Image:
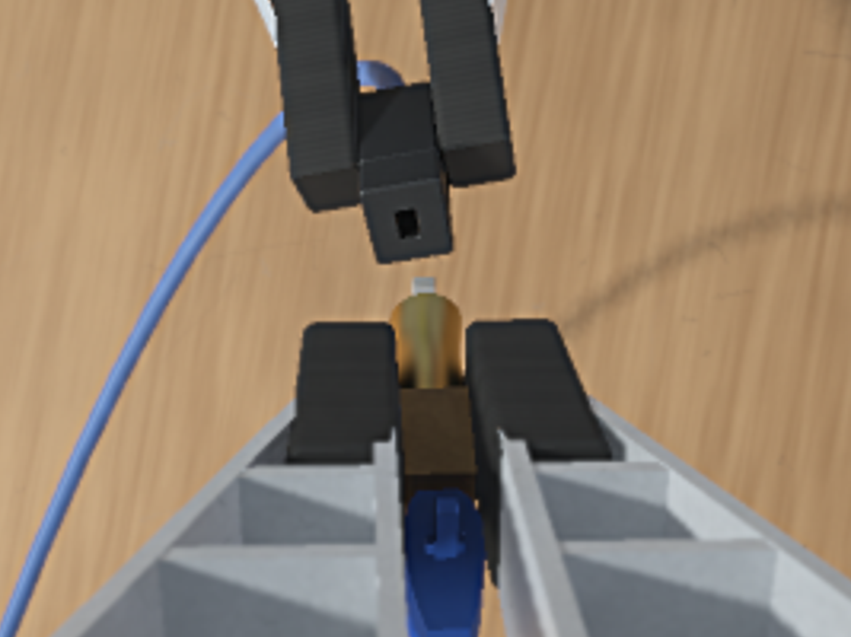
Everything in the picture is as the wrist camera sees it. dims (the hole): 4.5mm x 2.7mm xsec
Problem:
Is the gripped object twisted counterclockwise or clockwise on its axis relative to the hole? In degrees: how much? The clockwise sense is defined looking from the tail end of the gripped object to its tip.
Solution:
Unclear from this view: somewhere between 18 deg clockwise and 11 deg counterclockwise. I'd look again from closer, or from another side.
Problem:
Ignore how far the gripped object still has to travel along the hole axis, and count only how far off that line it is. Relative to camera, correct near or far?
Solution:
Far
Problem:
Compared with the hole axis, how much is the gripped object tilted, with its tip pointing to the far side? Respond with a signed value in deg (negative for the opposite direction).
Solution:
0
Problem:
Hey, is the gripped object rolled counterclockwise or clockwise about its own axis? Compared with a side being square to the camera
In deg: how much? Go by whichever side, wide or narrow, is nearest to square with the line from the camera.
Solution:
Can't tell exactly from this view: probably between 28 deg clockwise and 1 deg counterclockwise. I'd look again from closer, or from another side.
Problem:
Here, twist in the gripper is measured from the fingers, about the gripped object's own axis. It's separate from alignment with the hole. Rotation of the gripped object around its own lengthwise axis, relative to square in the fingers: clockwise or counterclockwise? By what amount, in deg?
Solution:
Unclear from this view: probably between 15 deg clockwise and 14 deg counterclockwise. A closer look or another angle would help.
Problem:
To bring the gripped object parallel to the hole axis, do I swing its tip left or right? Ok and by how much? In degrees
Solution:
0 deg
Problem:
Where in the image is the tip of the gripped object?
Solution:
(423, 290)
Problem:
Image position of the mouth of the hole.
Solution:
(407, 224)
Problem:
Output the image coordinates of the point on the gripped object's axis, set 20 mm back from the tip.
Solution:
(432, 417)
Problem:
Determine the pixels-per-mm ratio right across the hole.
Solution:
7.6
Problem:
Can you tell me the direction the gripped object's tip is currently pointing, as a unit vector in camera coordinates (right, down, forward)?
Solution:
[-0.02, -0.73, 0.69]
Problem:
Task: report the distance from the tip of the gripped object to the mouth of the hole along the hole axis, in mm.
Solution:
25
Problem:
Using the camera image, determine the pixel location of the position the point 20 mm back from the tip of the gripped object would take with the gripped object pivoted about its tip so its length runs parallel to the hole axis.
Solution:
(431, 417)
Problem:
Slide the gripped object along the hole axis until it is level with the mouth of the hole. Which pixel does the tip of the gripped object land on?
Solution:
(415, 162)
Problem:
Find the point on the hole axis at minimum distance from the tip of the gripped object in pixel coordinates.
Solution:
(414, 353)
